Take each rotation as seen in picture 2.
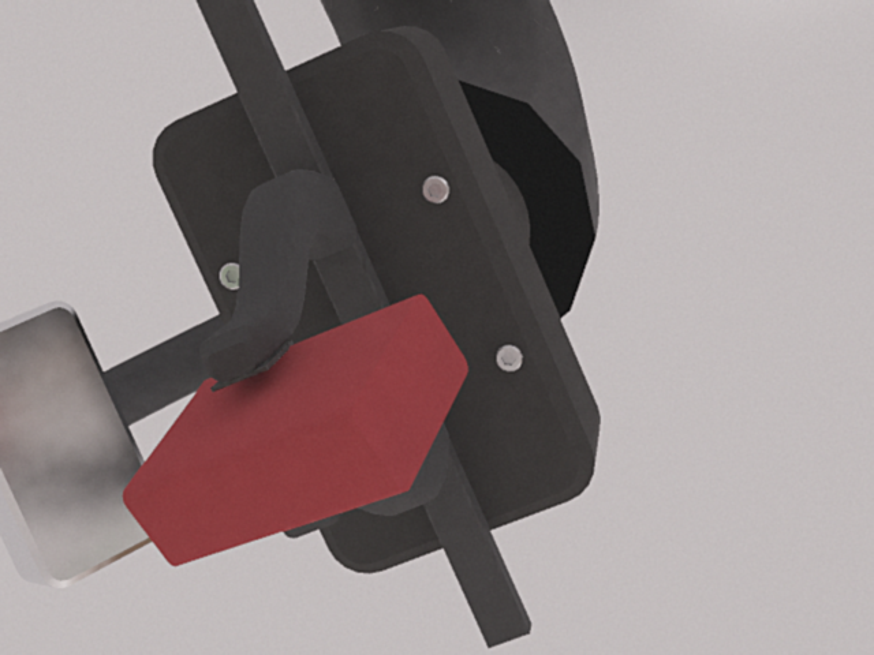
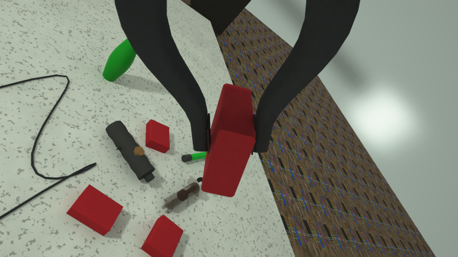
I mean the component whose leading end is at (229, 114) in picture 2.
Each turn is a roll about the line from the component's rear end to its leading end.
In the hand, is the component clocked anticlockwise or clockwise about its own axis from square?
Clockwise
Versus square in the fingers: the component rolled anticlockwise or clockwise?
Clockwise
